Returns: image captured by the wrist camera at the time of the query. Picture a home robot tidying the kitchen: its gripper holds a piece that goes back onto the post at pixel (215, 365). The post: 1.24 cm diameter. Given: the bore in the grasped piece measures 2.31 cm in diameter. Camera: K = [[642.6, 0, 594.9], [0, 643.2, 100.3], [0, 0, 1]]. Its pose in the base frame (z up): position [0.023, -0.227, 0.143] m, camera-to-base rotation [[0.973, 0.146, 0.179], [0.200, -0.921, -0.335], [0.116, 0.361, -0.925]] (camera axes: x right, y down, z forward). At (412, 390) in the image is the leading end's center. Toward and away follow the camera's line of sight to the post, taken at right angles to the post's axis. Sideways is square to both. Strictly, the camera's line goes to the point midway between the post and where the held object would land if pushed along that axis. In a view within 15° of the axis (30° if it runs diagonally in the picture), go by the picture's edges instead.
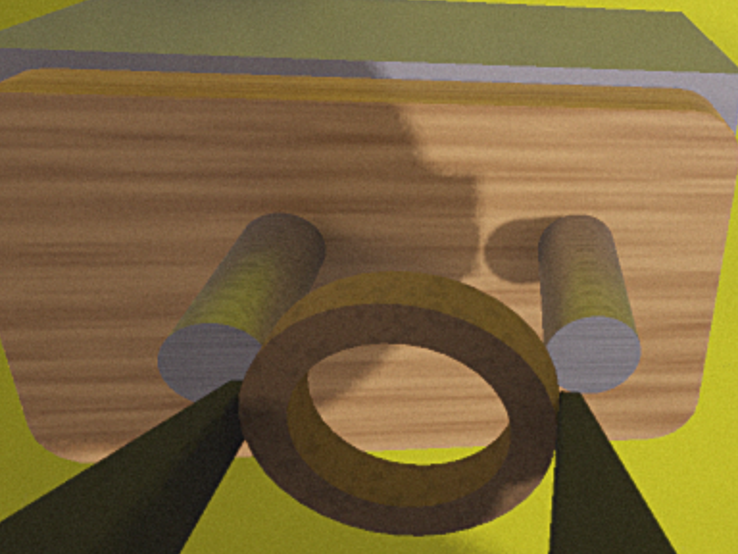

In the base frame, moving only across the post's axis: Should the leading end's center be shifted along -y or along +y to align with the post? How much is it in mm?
-y, 4.8 mm
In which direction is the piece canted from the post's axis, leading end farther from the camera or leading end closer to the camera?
Closer
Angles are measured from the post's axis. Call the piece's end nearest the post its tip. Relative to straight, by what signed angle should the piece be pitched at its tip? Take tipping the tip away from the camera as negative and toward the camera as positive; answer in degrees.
-3°
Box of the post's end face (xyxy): [157, 323, 270, 405]
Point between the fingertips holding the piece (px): (408, 402)
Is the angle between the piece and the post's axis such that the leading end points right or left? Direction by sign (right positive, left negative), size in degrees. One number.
+6
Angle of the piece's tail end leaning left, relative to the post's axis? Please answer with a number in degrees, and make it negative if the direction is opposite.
+6
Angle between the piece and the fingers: 5°
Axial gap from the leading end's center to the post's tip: 6.6 mm
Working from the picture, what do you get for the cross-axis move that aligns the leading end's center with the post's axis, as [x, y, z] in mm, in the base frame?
[-23.1, -4.8, 0.0]
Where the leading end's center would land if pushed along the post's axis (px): (420, 348)
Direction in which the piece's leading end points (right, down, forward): [0.00, -0.38, 0.93]
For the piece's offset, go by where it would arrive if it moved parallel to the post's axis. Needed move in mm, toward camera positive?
-9.9 mm
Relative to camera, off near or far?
Near
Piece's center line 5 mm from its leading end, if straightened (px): (405, 427)
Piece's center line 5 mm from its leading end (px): (400, 428)
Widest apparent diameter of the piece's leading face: 297 px
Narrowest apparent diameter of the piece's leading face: 220 px
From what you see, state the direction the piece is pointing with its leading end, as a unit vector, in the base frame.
[0.11, 0.04, -0.99]
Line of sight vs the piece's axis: 48°
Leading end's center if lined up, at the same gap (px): (188, 411)
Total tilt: 7°
